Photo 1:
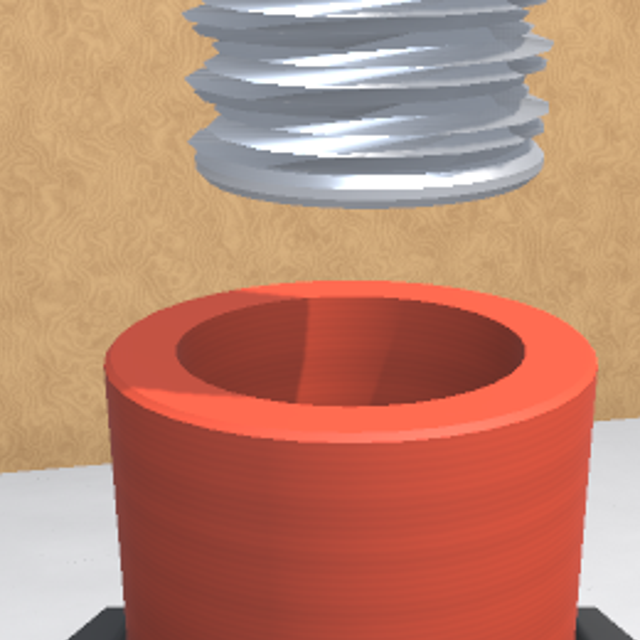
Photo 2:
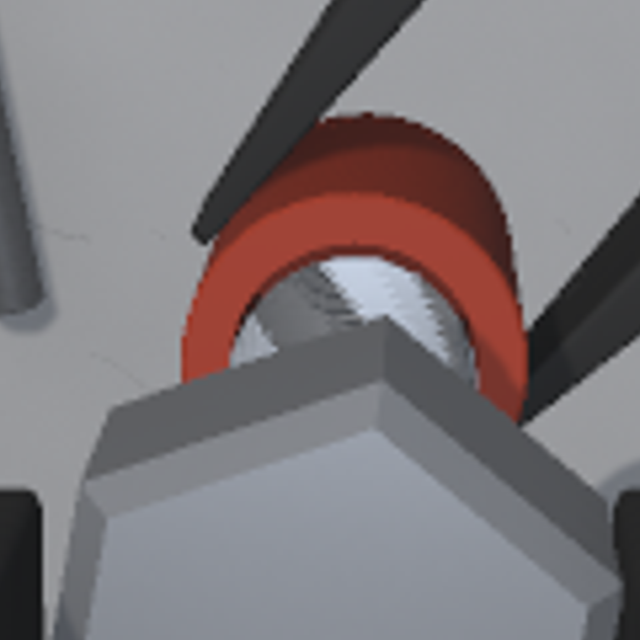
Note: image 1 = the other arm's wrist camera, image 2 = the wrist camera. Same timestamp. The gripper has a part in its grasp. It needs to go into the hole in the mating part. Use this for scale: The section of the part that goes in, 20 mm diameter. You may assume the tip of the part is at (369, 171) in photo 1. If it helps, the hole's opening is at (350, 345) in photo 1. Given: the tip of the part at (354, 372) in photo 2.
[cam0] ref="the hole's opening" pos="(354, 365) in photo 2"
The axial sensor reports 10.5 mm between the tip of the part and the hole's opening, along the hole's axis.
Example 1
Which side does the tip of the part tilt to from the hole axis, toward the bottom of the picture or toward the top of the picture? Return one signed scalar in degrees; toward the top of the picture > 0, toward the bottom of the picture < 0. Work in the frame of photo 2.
0
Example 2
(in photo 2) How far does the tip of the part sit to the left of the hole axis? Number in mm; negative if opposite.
0
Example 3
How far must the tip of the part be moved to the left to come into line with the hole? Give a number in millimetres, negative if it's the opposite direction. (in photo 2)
0
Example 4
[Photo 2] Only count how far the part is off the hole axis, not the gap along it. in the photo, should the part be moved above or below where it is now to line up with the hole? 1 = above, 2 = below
2
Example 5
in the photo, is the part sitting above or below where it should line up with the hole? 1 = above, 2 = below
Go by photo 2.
1
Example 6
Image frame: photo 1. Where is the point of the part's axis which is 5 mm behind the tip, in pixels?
(369, 75)
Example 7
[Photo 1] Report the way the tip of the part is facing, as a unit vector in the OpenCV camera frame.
[0.00, 0.87, 0.49]
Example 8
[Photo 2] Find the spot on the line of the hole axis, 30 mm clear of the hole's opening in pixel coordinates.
(345, 453)
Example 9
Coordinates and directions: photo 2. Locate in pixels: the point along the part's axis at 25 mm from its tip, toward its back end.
(346, 449)
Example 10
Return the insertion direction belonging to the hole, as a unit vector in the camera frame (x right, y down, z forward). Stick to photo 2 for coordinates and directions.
[0.00, -0.14, 0.99]
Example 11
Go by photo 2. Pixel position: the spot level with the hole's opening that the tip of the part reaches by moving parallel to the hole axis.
(356, 344)
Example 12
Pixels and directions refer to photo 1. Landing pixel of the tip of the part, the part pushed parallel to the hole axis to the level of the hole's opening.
(367, 354)
